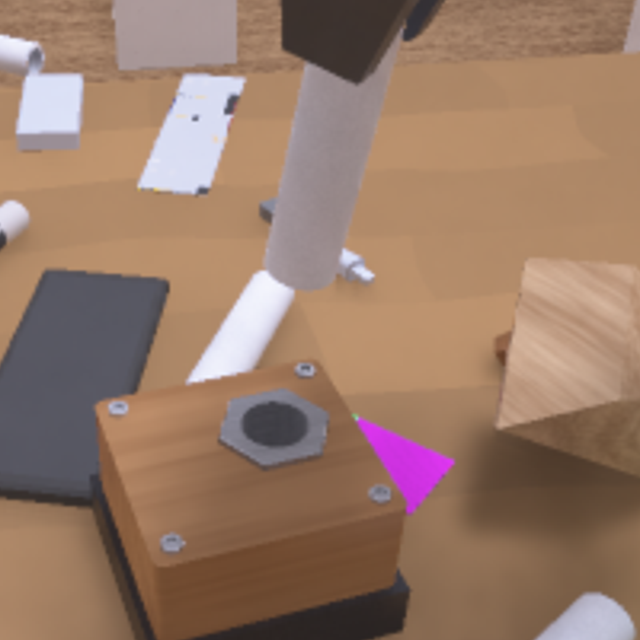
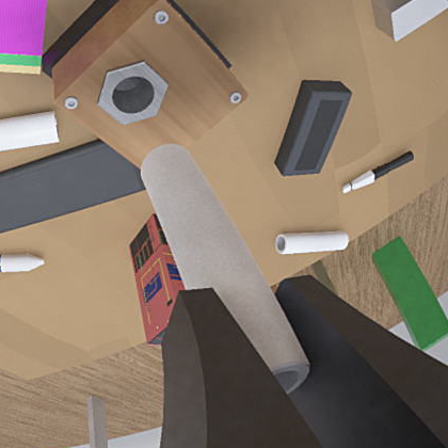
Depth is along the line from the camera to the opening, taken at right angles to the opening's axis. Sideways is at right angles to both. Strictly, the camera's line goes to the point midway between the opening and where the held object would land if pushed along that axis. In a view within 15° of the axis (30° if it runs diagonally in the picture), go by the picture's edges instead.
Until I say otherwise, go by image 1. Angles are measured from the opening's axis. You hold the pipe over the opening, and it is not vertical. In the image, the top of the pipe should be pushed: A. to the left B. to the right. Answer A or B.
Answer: A
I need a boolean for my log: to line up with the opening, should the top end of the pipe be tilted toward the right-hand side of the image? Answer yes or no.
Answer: no
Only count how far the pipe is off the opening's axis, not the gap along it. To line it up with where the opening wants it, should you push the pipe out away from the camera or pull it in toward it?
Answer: Push out
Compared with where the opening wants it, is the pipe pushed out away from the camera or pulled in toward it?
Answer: Pulled in
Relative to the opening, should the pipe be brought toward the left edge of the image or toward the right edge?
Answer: It should be brought toward the left edge.
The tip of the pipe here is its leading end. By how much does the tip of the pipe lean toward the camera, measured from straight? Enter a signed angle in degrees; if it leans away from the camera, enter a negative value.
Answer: -5°
